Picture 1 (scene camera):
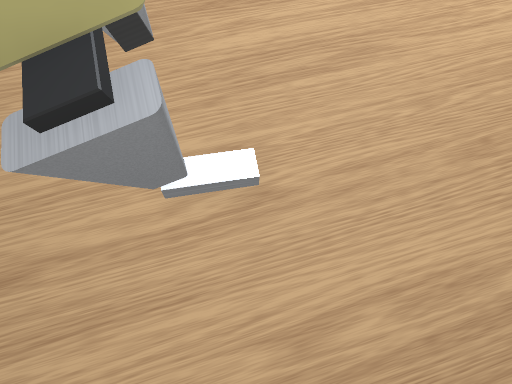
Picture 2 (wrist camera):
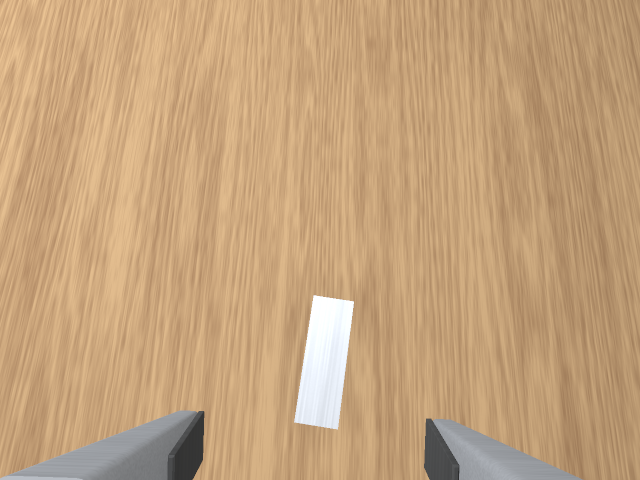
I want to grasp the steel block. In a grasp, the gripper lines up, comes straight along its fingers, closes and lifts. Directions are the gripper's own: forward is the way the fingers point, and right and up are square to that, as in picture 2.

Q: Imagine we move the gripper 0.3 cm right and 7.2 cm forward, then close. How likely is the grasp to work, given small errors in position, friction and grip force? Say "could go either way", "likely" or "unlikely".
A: likely

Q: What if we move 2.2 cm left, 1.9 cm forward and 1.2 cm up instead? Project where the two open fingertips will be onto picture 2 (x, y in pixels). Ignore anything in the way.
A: [161, 371] and [350, 378]

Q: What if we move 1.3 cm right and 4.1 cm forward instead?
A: [265, 384] and [428, 389]

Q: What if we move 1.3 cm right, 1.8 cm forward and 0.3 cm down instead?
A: [253, 417] and [445, 423]

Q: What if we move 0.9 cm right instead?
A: [233, 436] and [453, 443]
